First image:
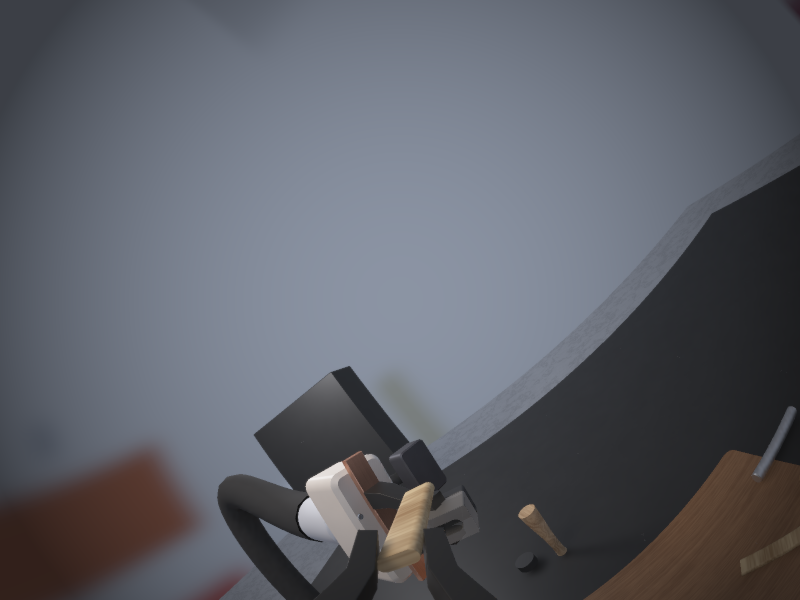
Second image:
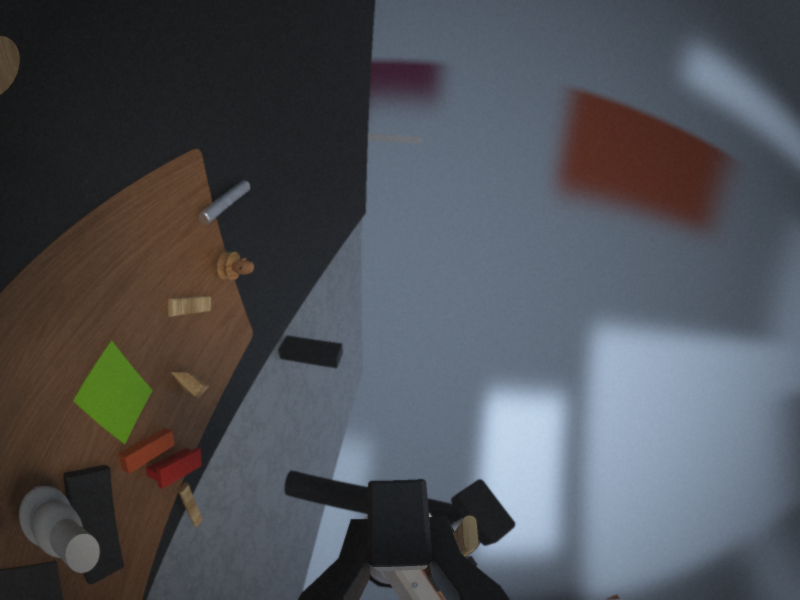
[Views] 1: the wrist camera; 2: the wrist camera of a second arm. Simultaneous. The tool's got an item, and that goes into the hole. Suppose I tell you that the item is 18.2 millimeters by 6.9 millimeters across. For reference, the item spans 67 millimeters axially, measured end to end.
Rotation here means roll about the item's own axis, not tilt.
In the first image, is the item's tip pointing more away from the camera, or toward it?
away

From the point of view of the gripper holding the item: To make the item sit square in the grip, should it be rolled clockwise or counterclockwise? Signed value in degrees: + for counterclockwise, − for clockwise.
-30.0
